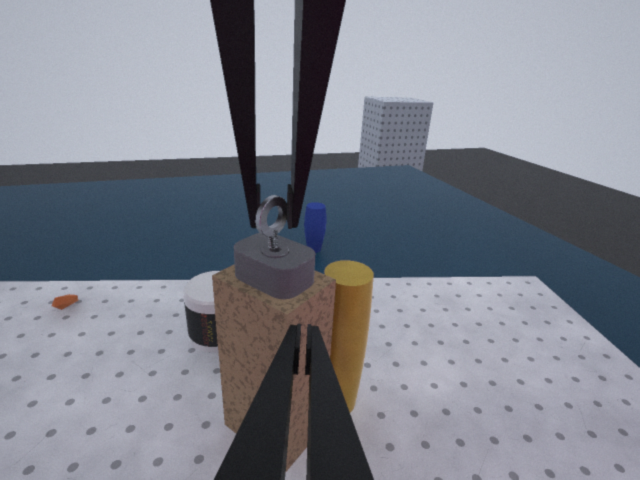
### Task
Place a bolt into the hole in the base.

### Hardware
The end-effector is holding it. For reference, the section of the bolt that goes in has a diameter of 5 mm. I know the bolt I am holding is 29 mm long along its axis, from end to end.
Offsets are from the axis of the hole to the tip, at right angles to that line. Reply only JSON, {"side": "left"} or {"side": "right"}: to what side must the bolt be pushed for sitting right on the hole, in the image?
{"side": "right"}
